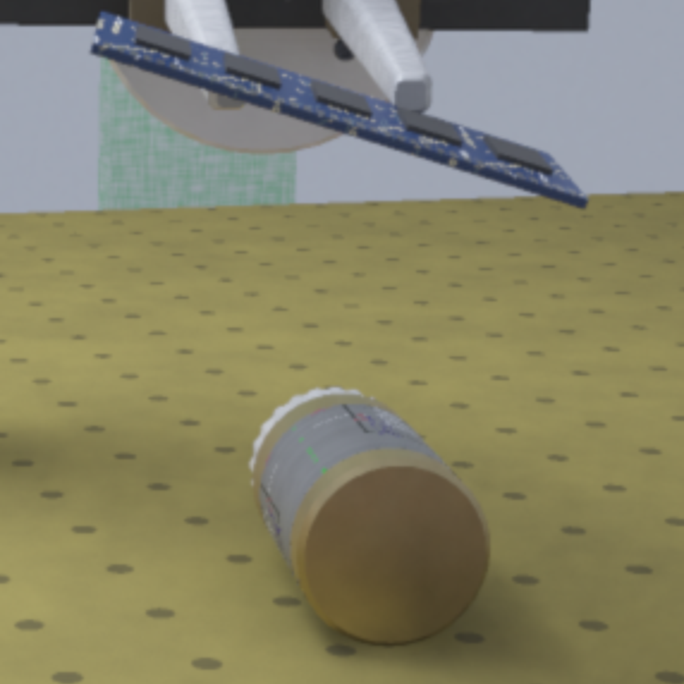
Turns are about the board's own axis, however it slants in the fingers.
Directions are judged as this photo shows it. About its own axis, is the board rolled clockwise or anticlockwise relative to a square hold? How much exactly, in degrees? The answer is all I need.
clockwise, 17°
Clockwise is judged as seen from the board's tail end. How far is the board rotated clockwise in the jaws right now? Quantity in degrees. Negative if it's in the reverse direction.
-17
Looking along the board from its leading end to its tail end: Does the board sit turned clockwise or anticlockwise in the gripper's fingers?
clockwise
